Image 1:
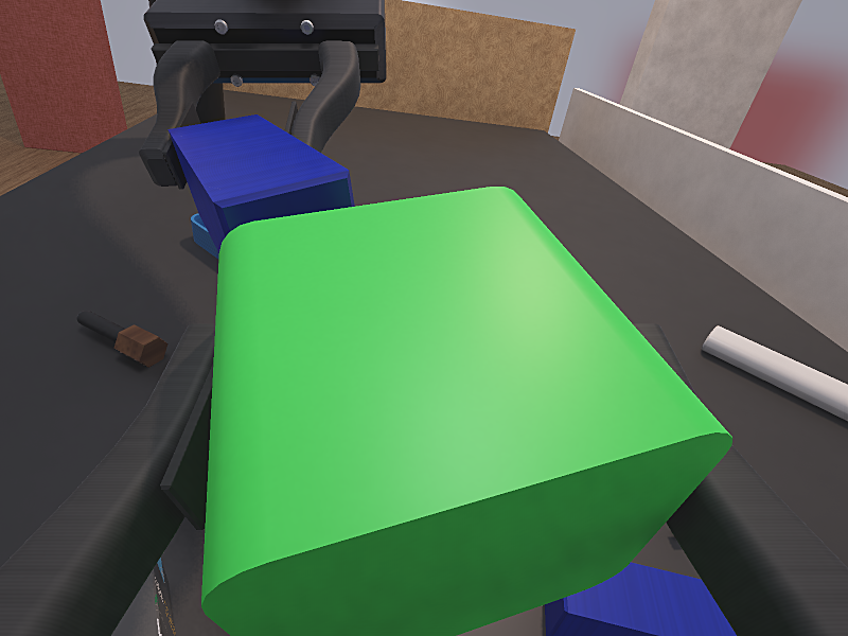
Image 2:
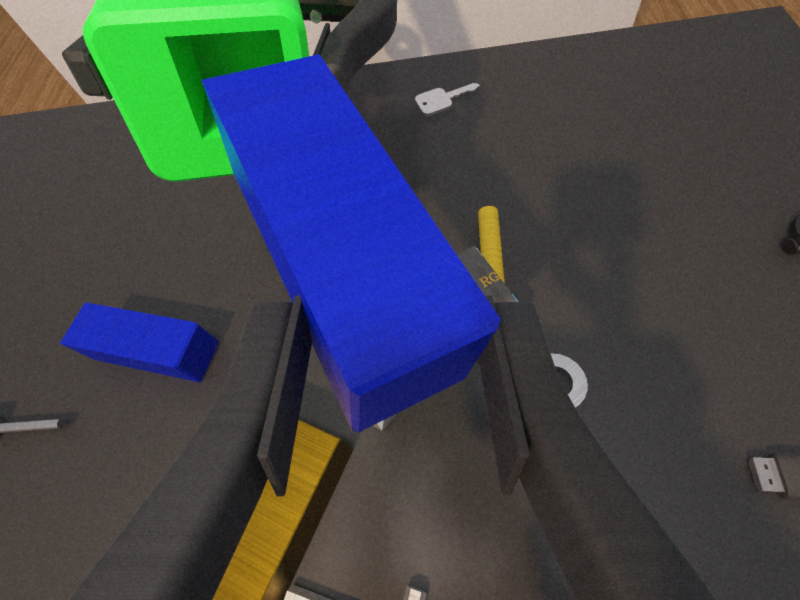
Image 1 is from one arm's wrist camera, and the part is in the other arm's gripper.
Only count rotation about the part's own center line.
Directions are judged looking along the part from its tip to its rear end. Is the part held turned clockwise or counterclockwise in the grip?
Counterclockwise
